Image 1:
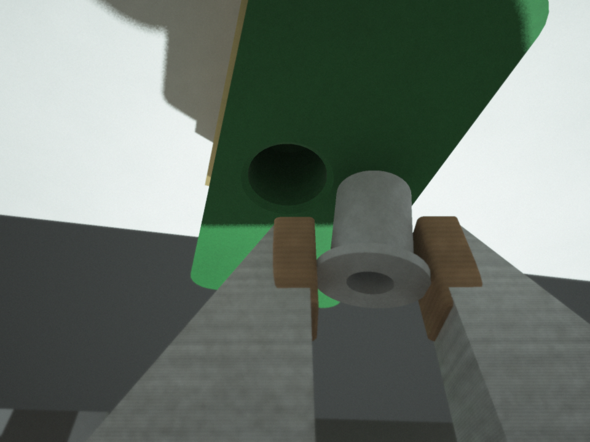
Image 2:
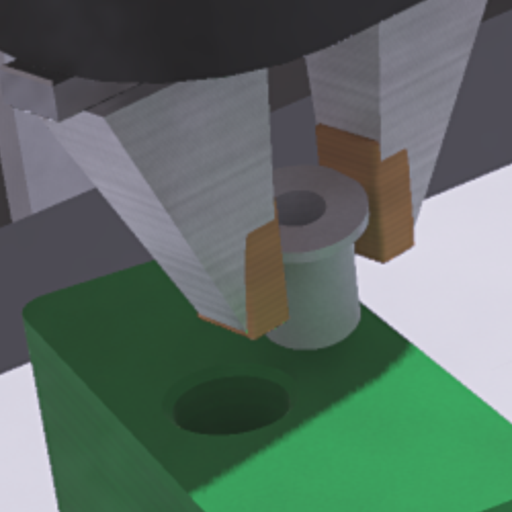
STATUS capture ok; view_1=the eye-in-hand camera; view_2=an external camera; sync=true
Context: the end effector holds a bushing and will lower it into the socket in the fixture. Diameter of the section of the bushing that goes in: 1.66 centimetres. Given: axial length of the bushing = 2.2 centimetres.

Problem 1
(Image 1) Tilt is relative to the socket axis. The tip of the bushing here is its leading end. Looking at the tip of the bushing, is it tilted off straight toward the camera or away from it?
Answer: Toward
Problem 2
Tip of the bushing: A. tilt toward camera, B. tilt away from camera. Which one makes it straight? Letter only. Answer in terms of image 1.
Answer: B
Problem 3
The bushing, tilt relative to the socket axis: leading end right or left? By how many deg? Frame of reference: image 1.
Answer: Right, 9.2°
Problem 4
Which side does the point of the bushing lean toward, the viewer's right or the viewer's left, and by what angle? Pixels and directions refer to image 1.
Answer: The viewer's right, 9.2°
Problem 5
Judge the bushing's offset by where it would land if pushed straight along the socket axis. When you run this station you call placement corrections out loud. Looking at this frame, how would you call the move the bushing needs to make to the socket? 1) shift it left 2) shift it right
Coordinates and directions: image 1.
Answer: 1
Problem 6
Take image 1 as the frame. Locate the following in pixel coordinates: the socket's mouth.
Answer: (287, 181)
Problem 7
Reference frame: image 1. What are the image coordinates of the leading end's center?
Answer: (373, 196)
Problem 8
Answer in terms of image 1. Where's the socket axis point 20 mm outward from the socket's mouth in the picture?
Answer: (285, 244)
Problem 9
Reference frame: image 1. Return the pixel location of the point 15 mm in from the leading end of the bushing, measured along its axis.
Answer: (371, 251)
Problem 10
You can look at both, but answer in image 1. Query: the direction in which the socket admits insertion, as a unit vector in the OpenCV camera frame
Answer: [0.00, -0.72, 0.69]
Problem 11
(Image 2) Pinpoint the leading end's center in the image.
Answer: (310, 316)
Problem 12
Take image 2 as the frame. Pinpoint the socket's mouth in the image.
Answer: (230, 398)
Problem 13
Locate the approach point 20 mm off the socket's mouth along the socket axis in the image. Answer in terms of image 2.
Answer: (216, 288)
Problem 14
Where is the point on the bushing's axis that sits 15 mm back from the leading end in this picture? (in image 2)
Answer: (301, 244)
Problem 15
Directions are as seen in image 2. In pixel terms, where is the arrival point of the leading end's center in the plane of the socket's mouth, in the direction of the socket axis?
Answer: (313, 347)
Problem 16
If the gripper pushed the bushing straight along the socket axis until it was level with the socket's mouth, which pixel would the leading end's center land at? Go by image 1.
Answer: (369, 179)
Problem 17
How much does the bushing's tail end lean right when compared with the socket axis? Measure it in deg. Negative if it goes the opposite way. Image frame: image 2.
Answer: -0.9
